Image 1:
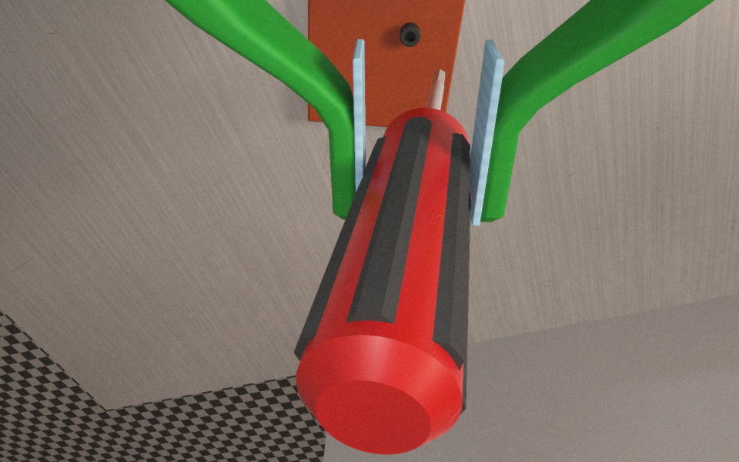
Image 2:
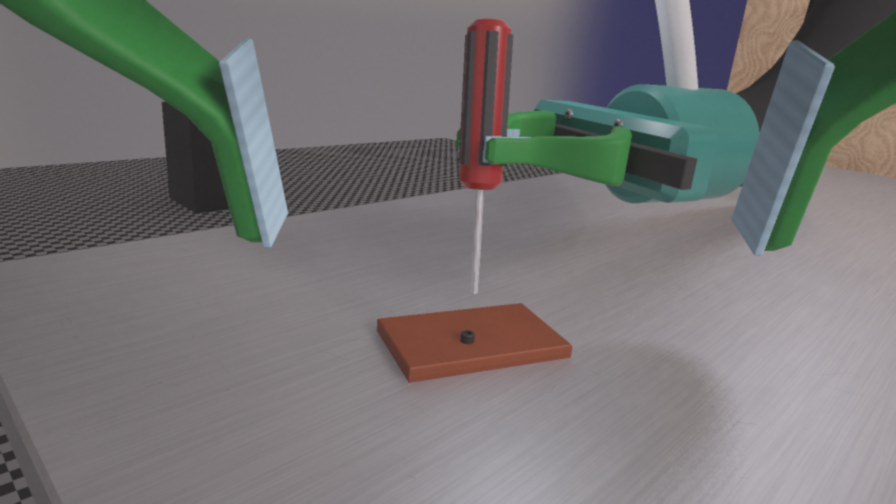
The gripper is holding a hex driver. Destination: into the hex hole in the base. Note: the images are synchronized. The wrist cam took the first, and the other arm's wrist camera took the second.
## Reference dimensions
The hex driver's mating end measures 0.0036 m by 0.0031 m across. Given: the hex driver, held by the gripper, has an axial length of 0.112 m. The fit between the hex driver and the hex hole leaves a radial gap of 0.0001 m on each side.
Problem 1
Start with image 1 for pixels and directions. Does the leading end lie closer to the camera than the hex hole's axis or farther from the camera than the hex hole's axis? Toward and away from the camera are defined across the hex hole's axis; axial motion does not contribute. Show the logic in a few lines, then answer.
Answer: Image 1: leading end at (439, 75), hex hole at (410, 37)
Image 2: leading end at (474, 293), hex hole at (468, 332)
Let g be the gap along the axis, d the offset away from image 1's camera, and s the offset to the right in image 1
s ≈ 6.7 mm
In image 1 it looks 11.2 mm out along the axis: 0.28 g + 0.96 d - 0.07 s = 11.2
In image 2 it looks 17.3 mm out along the axis: 0.89 g - 0.32 d - 0.33 s = 17.3
Solving: g = 23.8 mm, d = 5.2 mm
Final answer: farther

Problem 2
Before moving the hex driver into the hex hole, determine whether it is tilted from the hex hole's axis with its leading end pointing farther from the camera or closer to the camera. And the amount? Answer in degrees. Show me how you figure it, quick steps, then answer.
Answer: Leading end at (439, 75)
50 mm back along its center line: (424, 152)
If it were straight, that would be at (458, 162)
The difference has a component of 14.8 px closer to the camera
At about 4.33 px/mm, that's 14.8 / 4.33 = 3.4 mm
Its back end leans asin(3.4 / 50) = 4° that way, so its leading end points farther from the camera
Final answer: farther, 4 degrees

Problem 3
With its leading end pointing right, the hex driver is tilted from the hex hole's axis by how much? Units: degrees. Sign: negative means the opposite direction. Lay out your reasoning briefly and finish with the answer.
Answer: Leading end at (439, 75)
50 mm back along its center line: (424, 152)
If it were straight, that would be at (458, 162)
The difference has a component of 32.3 px left
At about 5.01 px/mm, that's 32.3 / 5.01 = 6.4 mm
Its back end leans asin(6.4 / 50) = 7° that way, so its leading end points right
Final answer: 7
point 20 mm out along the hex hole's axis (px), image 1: (412, 57)
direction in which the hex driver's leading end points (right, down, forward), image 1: [0.18, -0.55, 0.81]
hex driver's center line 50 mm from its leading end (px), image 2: (480, 178)
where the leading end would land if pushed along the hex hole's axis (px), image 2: (469, 341)
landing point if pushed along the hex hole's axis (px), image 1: (433, 48)

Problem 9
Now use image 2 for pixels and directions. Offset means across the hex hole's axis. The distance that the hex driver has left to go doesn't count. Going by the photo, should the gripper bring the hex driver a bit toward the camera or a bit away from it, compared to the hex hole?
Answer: A bit away from the camera, 8.4 mm.

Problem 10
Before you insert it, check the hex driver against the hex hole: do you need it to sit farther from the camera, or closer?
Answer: Farther
